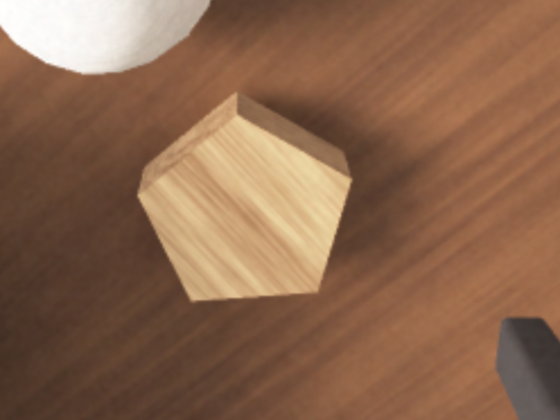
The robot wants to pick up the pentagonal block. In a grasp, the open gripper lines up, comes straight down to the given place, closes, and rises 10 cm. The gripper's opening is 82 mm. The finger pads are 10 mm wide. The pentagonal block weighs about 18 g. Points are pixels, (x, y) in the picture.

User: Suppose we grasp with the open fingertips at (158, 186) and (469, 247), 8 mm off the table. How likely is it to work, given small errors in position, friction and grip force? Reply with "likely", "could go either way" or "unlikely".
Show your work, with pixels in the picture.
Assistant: Way in: a finger hits the pentagonal block at (151, 216).
Answer: unlikely
